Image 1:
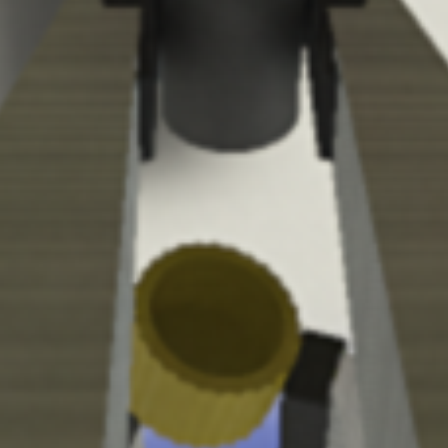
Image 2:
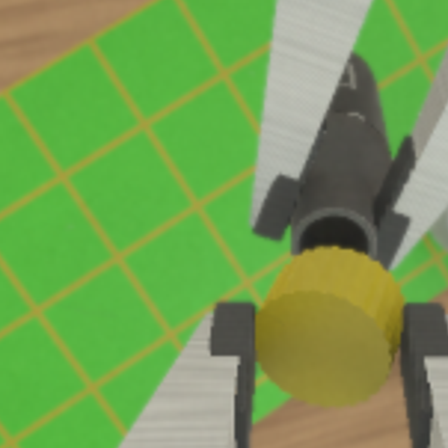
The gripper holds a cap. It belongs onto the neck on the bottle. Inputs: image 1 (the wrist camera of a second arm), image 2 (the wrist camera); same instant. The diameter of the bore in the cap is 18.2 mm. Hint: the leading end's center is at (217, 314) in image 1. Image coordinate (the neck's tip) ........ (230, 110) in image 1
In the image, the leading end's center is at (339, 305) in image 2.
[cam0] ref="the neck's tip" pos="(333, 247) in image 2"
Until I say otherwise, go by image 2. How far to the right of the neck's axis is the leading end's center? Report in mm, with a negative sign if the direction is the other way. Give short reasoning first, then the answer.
Leading end at (339, 305), neck at (333, 247)
Gap along the axis ≈ 29.5 mm
Pushed straight on, it lands at (334, 225)
Its miss has a component of 2.6 px right
Scale that way ≈ 5.11 px/mm
Offset = 2.6 / 5.11 = 0.5 mm
Answer: +0.5
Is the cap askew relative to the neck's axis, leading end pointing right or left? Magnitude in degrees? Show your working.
Leading end at (339, 305)
10 mm back along its center line: (324, 340)
If it were straight, that would be at (341, 339)
The difference has a component of 17.1 px left
At about 6.33 px/mm, that's 17.1 / 6.33 = 2.7 mm
Its tail end leans asin(2.7 / 10) = 16° that way, so its leading end points right
Answer: 16° right
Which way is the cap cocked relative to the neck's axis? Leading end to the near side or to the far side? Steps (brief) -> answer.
Leading end at (339, 305)
10 mm back along its center line: (324, 340)
If it were straight, that would be at (341, 339)
The difference has a component of 2.1 px to the far side
At about 5.25 px/mm, that's 2.1 / 5.25 = 0.4 mm
Its tail end leans asin(0.4 / 10) = 2° that way, so its leading end points to the near side
Answer: near side
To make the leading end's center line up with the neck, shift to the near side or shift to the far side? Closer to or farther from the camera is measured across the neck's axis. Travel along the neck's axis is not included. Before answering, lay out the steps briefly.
Image 2: leading end at (339, 305), neck at (333, 247)
Image 1: leading end at (217, 314), neck at (230, 110)
Let g be the gap along the axis, d the offset away from image 2's camera, and s the offset to the right in image 2
s ≈ 0.5 mm
In image 2 it looks 9.7 mm out along the axis: 0.47 g + 0.88 d = 9.7
In image 1 it looks 26.2 mm out along the axis: 0.79 g - 0.57 d + 0.22 s = 26.2
Solving: g = 29.6 mm, d = -4.8 mm
Answer: far side
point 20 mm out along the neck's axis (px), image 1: (228, 234)
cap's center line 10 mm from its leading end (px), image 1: (199, 357)
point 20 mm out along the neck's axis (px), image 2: (336, 300)
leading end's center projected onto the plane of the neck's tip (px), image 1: (219, 133)
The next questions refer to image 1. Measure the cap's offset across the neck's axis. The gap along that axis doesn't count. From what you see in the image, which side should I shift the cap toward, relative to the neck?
The right
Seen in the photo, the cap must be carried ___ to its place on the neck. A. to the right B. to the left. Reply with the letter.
A
